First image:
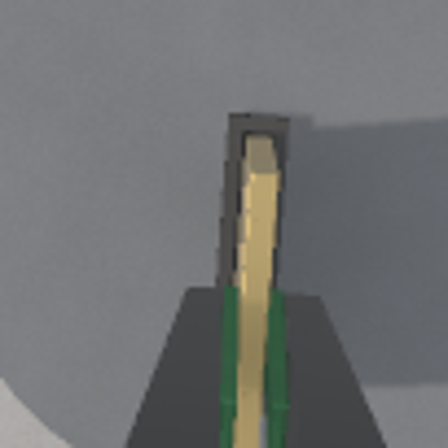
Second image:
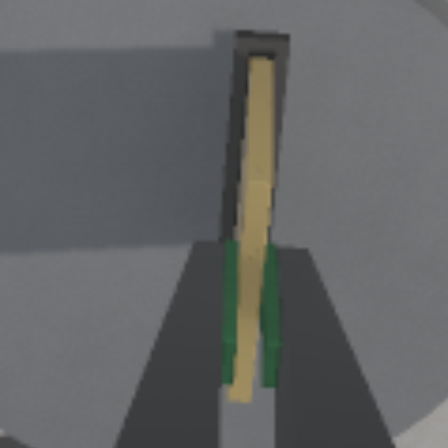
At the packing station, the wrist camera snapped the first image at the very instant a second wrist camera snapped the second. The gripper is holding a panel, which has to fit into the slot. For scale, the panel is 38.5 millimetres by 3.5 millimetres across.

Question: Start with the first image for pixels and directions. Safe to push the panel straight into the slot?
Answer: Yes. It's lined up and straight, so push it straight in.
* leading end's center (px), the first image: (248, 268)
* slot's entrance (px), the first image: (248, 265)
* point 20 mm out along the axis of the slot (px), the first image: (249, 300)
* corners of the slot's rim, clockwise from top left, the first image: (242, 130), (273, 133), (253, 400), (222, 398)
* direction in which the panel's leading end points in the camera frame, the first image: [-0.02, -0.02, 1.00]
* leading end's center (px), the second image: (252, 159)
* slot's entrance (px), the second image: (252, 155)
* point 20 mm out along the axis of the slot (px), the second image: (251, 225)
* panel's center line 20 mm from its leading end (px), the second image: (250, 232)
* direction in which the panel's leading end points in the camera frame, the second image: [0.02, -0.41, 0.91]
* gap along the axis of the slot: 1 mm
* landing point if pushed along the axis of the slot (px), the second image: (252, 155)
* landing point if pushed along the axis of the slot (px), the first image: (248, 265)
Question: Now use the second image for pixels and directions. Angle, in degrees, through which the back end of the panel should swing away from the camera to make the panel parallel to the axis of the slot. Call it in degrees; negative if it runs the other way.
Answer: -1
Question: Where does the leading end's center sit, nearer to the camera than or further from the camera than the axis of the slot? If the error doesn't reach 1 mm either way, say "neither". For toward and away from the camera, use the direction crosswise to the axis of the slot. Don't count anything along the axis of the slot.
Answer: neither
